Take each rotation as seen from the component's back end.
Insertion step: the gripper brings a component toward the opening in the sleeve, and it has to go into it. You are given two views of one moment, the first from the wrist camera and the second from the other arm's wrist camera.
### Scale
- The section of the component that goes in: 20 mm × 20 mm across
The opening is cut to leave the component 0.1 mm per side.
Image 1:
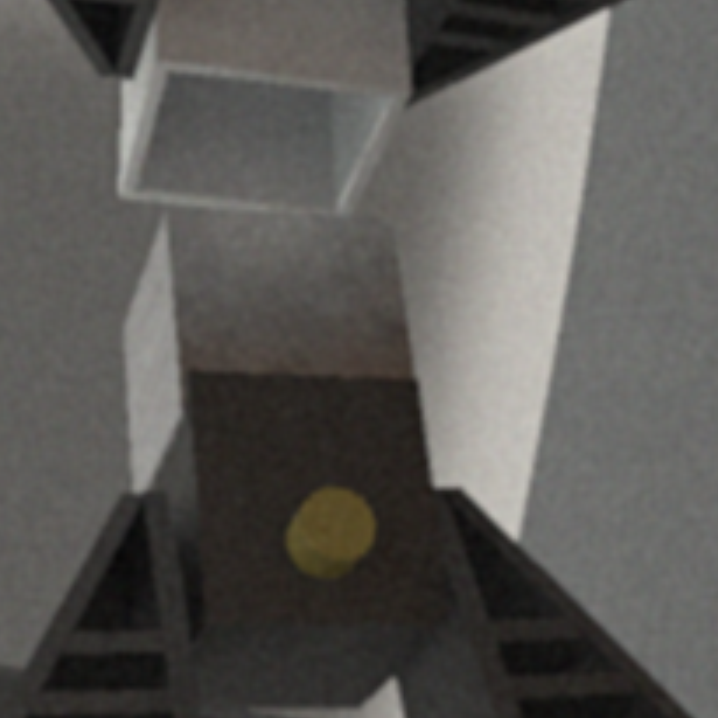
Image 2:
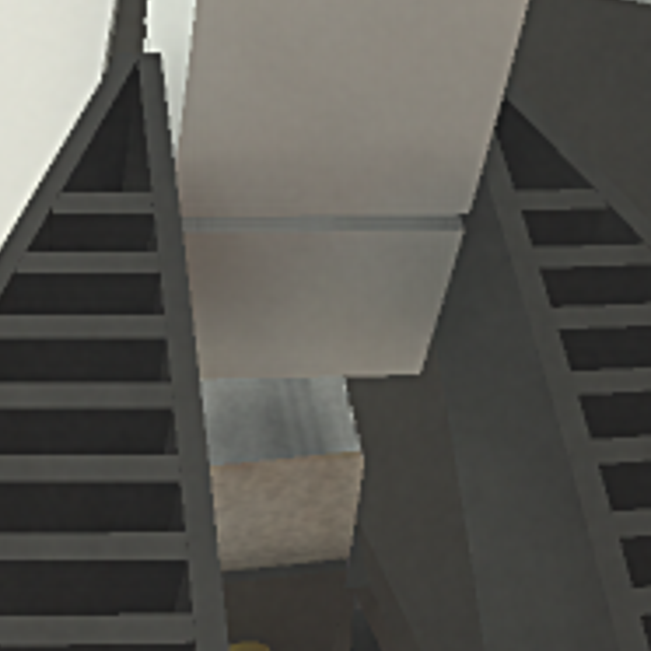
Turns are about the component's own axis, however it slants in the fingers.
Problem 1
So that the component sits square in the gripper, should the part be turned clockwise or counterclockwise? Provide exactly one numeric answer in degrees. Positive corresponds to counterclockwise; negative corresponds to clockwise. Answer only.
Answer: 5.1
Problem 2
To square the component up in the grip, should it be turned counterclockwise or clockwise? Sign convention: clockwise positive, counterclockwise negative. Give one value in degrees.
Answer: -5.1
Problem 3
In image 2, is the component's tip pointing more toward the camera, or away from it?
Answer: toward
